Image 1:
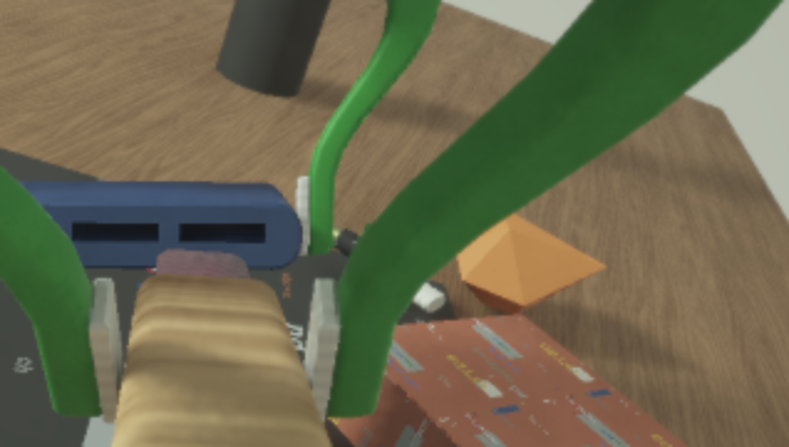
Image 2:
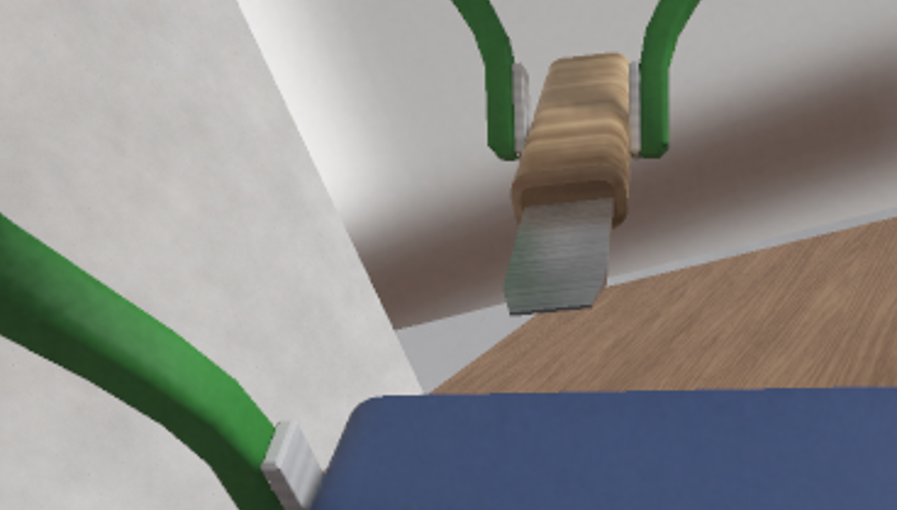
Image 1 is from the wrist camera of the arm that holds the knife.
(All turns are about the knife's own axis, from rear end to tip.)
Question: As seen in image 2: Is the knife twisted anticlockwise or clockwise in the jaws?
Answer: anticlockwise

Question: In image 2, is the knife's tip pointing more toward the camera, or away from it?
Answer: toward
